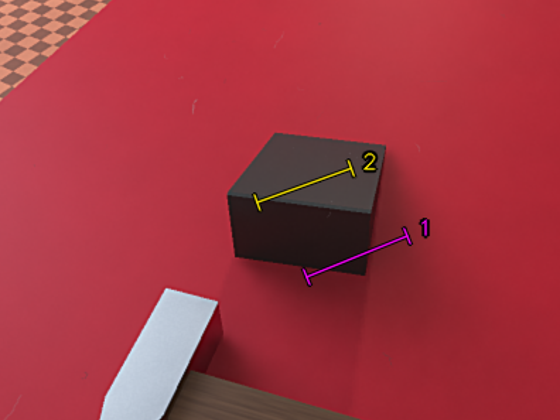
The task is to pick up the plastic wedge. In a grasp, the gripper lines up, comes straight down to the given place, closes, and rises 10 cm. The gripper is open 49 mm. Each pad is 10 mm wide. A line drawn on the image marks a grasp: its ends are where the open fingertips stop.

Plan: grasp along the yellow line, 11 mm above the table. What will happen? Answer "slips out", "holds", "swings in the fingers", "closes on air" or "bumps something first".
bumps something first
